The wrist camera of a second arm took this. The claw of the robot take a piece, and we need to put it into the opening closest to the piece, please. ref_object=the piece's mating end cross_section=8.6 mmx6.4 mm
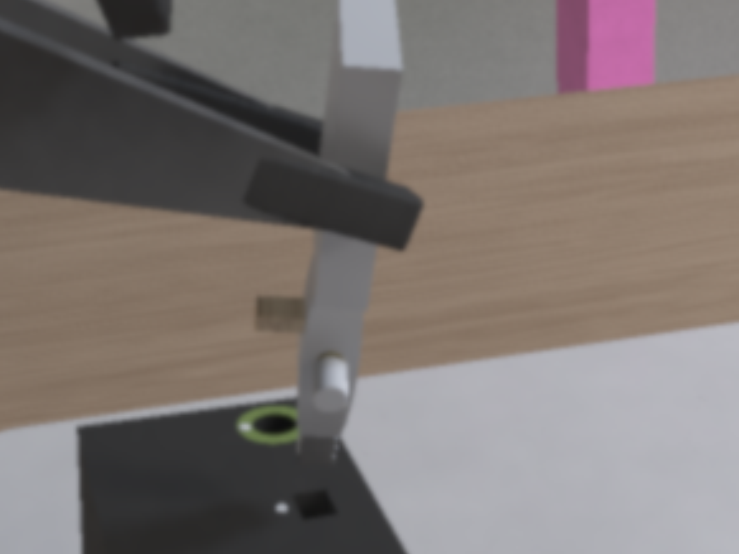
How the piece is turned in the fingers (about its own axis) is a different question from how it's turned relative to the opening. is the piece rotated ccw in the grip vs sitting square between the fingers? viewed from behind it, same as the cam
no
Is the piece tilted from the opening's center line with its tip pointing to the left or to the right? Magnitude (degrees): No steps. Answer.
4.5 degrees left
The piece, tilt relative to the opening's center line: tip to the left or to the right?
left
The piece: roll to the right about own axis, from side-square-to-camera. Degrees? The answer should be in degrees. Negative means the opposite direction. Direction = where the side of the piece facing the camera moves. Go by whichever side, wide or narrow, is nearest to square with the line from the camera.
5.8
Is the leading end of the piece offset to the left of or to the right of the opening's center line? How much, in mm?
0 mm
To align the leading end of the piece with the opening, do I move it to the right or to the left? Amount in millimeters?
0 mm
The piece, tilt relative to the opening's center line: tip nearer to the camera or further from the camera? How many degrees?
16.7 degrees further
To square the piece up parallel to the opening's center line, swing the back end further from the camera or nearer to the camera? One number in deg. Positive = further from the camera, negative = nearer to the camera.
16.7
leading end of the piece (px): (315, 448)
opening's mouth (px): (314, 504)
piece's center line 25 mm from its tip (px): (328, 345)
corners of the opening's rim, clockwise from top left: (290, 494), (325, 489), (338, 514), (302, 520)
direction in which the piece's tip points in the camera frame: [-0.14, 0.83, 0.54]
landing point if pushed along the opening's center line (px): (314, 504)
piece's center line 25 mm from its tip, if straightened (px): (317, 321)
